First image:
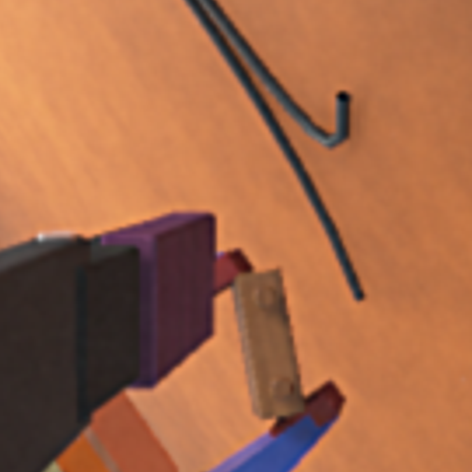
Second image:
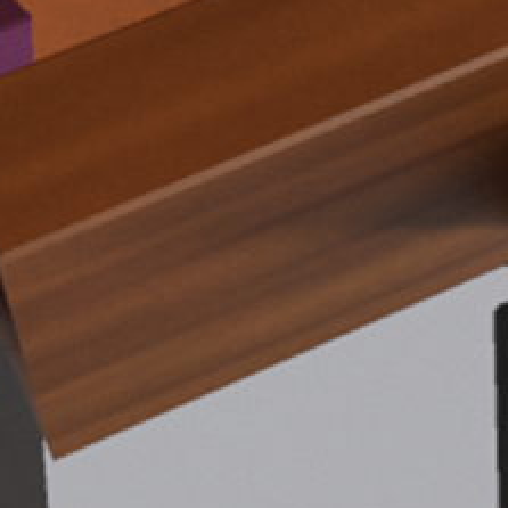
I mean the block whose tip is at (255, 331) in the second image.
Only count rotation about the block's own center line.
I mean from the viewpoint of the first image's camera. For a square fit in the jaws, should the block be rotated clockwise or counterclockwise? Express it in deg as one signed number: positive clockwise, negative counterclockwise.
-25
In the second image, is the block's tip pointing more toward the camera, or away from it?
away
